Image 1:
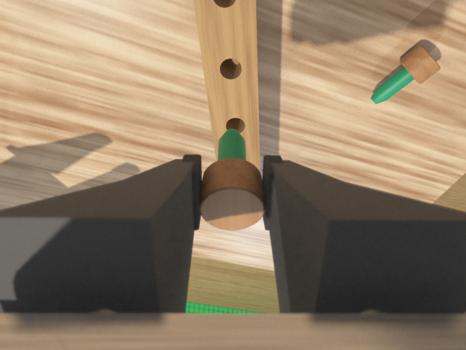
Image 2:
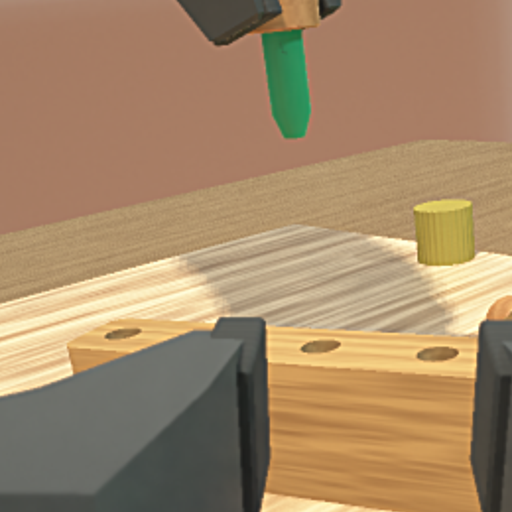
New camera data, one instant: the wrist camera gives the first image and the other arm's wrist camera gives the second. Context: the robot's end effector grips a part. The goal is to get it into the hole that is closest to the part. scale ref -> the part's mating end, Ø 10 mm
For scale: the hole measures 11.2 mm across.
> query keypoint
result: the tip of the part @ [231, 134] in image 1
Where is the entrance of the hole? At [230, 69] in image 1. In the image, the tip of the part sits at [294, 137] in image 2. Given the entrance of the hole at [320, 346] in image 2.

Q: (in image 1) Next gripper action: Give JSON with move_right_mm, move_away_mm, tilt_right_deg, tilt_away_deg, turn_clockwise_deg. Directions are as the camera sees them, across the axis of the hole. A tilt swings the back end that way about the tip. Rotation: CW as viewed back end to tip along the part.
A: {"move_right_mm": -0.2, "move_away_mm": -0.1, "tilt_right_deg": 0, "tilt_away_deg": 0, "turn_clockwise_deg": 0}
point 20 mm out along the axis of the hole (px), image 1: [230, 88]
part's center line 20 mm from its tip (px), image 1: [232, 168]
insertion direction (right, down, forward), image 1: [-0.01, -0.67, 0.74]
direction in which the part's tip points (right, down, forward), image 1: [-0.01, -0.67, 0.74]
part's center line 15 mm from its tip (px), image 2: [286, 75]
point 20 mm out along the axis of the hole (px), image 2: [311, 276]
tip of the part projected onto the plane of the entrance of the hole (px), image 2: [321, 346]
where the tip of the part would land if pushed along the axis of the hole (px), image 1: [231, 69]
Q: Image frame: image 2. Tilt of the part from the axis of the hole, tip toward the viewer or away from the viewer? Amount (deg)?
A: 0 degrees
